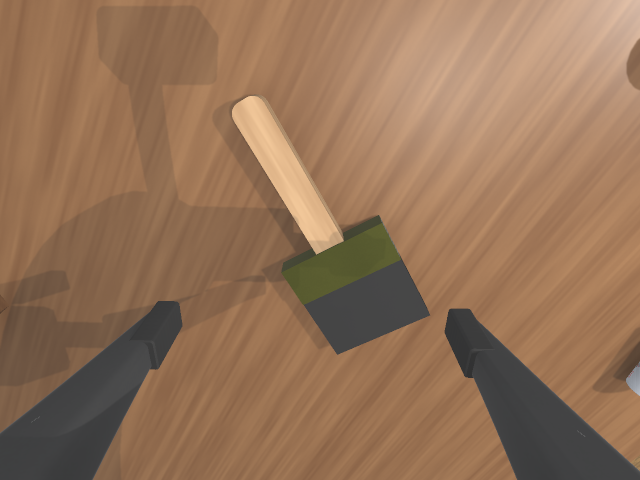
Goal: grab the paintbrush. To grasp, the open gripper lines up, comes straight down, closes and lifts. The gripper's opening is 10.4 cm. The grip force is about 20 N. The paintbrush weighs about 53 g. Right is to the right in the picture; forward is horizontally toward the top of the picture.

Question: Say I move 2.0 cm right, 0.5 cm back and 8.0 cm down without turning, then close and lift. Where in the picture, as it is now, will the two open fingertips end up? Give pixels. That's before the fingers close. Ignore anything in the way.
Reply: (262, 241) and (438, 246)

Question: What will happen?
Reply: It's held firmly, and lifts cleanly.
